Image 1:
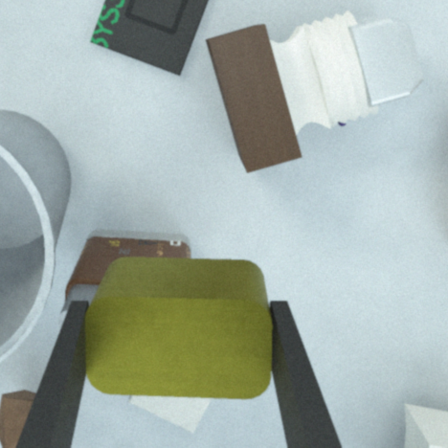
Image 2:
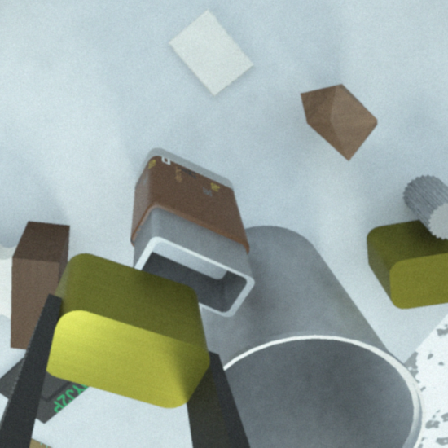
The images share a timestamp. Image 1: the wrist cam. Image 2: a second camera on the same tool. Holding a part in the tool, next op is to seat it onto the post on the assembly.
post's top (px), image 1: (122, 343)
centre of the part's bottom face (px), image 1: (184, 300)
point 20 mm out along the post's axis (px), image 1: (114, 386)
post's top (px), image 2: (193, 278)
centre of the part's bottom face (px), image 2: (125, 298)
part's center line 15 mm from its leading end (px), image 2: (126, 335)
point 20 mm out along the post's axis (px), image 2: (197, 324)
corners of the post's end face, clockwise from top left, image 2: (153, 234), (257, 280), (230, 319), (129, 276)
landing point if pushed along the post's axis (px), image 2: (126, 292)
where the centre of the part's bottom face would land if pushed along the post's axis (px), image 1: (184, 295)

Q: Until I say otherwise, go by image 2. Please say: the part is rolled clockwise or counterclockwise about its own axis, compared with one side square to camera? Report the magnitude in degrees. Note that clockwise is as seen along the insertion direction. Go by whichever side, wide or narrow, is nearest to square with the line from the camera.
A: clockwise, 22 deg

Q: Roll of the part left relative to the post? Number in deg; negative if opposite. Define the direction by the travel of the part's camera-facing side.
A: 3

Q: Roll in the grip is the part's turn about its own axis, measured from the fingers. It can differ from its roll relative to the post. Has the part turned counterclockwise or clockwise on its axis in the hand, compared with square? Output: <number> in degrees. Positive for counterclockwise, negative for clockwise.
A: 0

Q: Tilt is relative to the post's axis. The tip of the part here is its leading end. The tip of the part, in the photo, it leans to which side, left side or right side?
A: left

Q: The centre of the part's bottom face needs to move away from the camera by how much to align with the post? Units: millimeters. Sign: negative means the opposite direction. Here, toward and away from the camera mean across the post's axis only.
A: -5

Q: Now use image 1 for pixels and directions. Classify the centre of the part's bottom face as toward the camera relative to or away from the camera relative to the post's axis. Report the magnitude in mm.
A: toward, 14 mm

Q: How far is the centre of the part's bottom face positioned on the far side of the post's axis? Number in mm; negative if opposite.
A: -14
